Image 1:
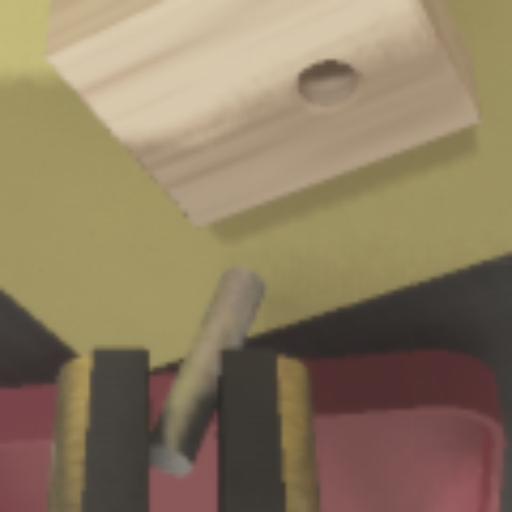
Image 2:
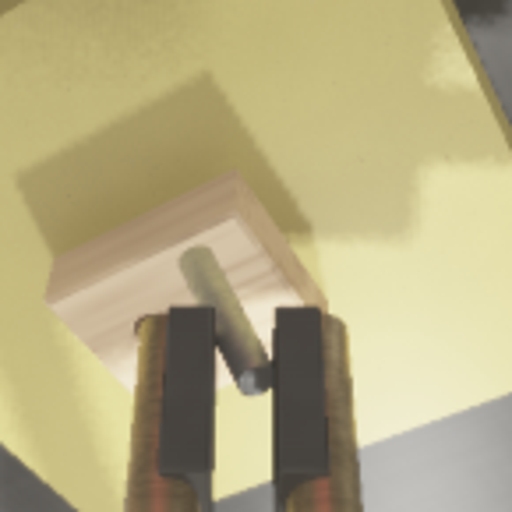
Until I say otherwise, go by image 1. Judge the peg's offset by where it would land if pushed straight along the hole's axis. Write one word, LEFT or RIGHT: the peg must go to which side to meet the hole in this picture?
RIGHT
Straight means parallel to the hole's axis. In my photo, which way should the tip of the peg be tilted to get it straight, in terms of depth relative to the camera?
Toward the camera
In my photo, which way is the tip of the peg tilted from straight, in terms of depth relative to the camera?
Away from the camera
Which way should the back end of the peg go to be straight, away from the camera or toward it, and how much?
Away from the camera, 2.9 degrees.
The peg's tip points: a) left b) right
b
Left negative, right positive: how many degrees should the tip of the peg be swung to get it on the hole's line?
-19.8°
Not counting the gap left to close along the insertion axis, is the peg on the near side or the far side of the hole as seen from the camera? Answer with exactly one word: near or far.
far
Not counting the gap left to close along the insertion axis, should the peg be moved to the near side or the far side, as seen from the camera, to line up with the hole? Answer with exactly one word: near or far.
near
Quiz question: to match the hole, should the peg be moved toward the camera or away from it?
Toward it
